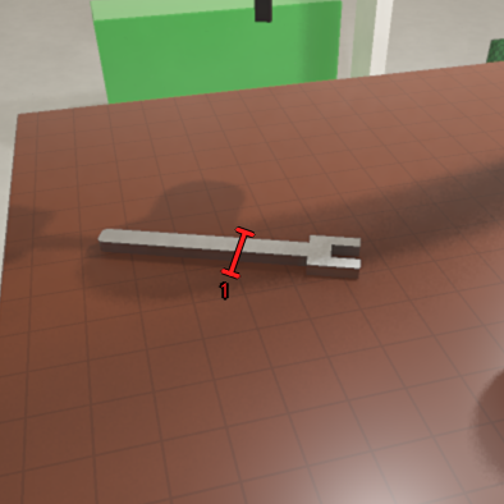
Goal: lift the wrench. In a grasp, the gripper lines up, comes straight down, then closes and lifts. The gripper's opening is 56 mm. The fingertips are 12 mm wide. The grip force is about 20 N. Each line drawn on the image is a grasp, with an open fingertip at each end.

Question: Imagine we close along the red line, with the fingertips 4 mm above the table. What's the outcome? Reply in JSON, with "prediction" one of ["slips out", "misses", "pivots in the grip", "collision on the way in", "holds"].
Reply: {"prediction": "holds"}
